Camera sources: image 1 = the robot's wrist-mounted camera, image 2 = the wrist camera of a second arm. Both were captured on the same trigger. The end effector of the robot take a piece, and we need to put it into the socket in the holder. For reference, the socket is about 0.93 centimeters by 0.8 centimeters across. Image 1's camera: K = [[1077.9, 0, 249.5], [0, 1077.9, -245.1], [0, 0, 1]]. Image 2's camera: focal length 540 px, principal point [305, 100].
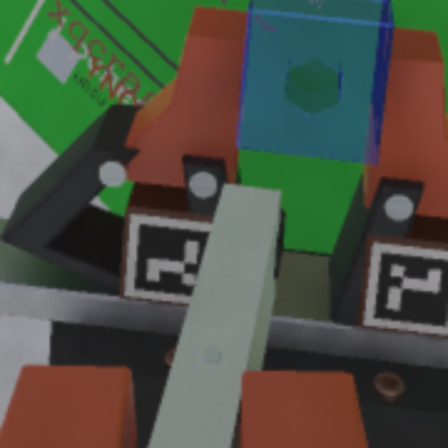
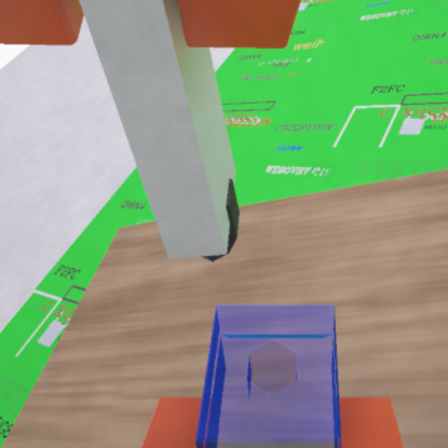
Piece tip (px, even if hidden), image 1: [257, 205]
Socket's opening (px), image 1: [313, 88]
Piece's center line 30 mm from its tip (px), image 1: [215, 390]
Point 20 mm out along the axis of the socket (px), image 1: [312, 163]
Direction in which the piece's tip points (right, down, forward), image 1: [0.15, -0.20, 0.97]
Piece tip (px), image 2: [214, 247]
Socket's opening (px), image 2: [272, 365]
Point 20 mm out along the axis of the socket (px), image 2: [267, 291]
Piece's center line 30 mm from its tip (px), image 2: [163, 55]
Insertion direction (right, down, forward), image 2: [0.00, 0.82, 0.57]
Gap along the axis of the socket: 30.1 mm
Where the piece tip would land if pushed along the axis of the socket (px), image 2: [231, 366]
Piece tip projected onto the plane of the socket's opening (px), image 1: [269, 85]

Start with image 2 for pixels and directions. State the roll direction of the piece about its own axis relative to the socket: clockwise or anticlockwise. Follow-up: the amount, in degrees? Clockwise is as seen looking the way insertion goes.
Anticlockwise, 2°

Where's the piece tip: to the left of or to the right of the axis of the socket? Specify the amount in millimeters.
Left, 6.6 mm

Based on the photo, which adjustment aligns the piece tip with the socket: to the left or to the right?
Right
